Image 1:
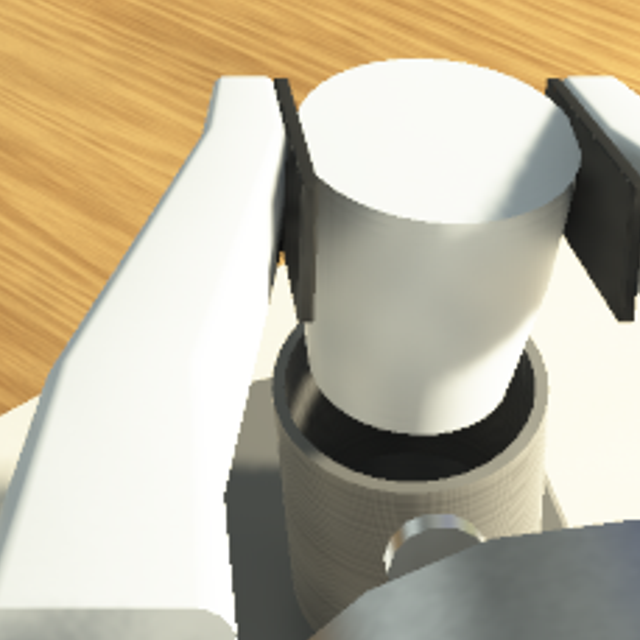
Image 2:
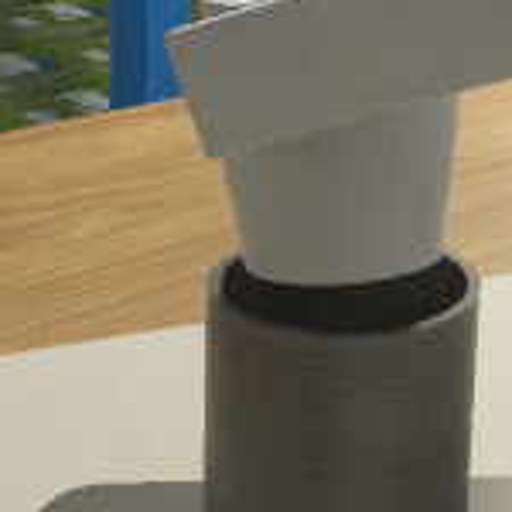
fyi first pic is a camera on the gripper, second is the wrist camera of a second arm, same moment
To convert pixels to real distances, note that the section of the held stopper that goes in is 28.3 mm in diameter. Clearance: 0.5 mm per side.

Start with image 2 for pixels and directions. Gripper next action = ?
Swing the held stopper's top 4.5 degrees to the right and 7.8 degrees nearer to the camera, pivoting on its lower end. Then slide it straight in.
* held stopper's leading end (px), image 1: x=408, y=362
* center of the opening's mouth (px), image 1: x=408, y=380
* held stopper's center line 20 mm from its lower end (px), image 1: x=424, y=228
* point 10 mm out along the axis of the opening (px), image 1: x=406, y=323
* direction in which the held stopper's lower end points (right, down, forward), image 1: [0.00, 0.82, 0.57]
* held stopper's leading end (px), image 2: x=345, y=257
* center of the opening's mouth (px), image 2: x=345, y=281
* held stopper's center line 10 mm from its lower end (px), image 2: x=341, y=176
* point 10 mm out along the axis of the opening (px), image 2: x=348, y=203
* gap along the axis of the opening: 3.0 mm
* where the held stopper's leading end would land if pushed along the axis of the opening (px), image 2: x=344, y=280
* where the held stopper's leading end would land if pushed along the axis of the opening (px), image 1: x=408, y=379
